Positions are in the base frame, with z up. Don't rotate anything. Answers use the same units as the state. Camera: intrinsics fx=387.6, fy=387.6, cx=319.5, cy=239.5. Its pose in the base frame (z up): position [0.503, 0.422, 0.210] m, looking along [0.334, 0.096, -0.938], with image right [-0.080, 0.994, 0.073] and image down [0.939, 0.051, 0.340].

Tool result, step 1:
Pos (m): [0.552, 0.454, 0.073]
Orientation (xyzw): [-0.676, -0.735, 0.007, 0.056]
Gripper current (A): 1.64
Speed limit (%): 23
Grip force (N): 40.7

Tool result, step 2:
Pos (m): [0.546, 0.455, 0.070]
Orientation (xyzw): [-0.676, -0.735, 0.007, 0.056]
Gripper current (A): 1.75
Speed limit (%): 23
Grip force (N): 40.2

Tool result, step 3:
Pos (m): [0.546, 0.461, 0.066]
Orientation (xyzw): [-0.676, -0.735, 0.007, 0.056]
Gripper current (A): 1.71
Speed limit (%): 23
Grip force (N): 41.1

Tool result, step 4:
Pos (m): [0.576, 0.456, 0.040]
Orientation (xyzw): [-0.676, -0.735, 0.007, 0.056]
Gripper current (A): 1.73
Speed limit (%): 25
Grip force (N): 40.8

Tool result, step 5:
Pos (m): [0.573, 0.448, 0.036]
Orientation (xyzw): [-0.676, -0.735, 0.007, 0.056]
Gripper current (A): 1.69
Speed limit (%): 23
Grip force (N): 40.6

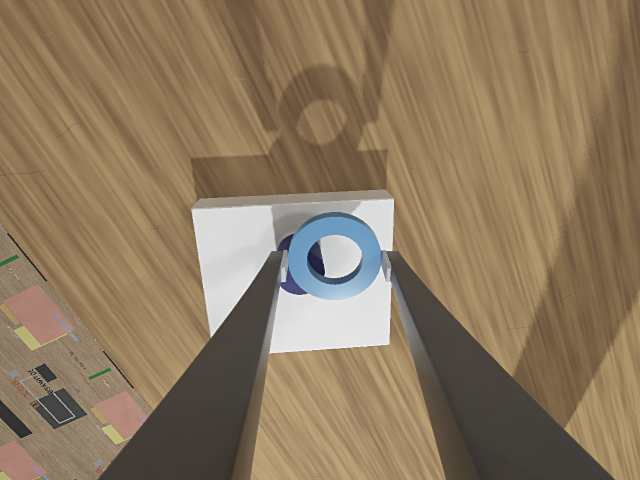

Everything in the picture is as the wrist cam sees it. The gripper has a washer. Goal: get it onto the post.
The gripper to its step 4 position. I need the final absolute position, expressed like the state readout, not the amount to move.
[0.576, 0.456, 0.040]

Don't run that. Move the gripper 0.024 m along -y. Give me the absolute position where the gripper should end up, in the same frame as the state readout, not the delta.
[0.573, 0.424, 0.036]
